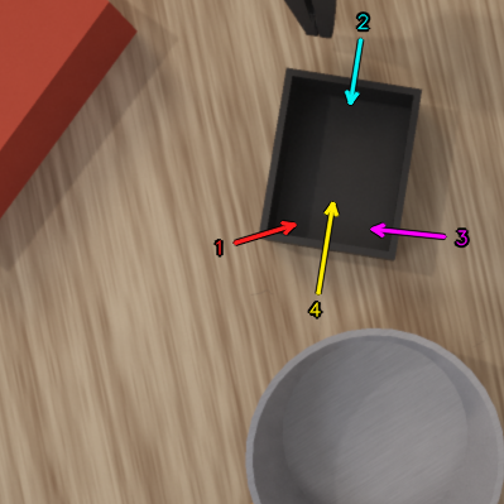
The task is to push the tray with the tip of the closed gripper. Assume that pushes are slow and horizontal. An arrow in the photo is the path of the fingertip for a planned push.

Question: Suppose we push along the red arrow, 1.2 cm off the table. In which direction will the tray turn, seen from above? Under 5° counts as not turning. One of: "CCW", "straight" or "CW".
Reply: CCW
